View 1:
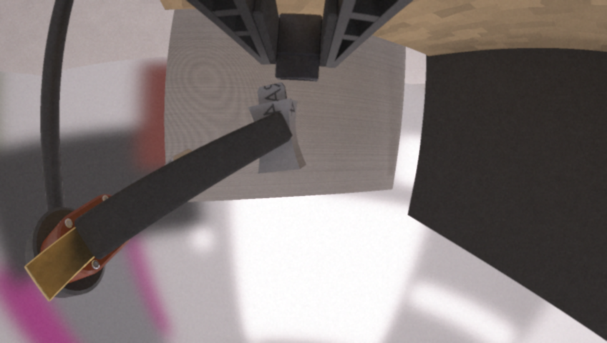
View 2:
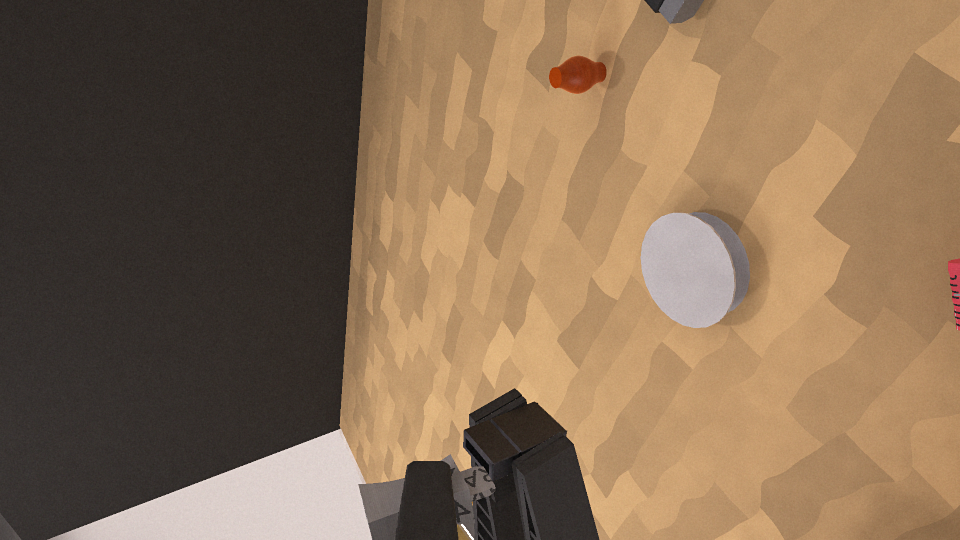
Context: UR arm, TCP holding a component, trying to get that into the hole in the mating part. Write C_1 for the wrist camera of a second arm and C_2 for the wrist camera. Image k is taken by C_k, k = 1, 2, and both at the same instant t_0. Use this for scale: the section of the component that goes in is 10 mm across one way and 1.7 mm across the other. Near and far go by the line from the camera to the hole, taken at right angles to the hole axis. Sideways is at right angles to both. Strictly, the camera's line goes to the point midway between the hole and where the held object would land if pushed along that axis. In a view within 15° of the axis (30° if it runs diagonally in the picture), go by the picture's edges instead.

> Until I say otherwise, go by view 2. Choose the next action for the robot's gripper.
Tilt the component's rear end 5° toward the bottom of the picture and 12° to the near side, pivoting on its tip. Turn it 13° clockwise, as seen from its rear end. Shift the component 0.0061 m toward the top of the picture and 0.0069 m to the far side. Then push it straight in.
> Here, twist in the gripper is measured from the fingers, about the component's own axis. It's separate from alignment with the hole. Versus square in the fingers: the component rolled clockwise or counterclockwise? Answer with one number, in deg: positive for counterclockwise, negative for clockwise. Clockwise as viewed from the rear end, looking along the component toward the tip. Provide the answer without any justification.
11
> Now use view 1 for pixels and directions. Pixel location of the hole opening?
(296, 79)
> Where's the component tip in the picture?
(270, 84)
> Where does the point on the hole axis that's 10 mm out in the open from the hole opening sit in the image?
(295, 108)
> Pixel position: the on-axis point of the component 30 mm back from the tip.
(282, 168)
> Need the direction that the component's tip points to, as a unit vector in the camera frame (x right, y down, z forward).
[-0.14, -0.98, -0.16]
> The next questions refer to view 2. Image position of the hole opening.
(476, 455)
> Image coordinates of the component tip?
(489, 478)
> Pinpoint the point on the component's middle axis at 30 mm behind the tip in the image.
(367, 519)
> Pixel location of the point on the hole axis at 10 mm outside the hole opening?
(442, 470)
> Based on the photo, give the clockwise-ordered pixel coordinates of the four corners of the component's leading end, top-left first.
(483, 466), (495, 485), (495, 490), (484, 471)
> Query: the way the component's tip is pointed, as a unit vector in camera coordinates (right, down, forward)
[0.94, -0.23, 0.27]
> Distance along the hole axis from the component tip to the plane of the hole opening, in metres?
0.0021 m
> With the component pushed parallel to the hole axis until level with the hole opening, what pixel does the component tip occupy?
(496, 474)
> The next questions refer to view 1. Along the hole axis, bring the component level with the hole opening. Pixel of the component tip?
(270, 79)
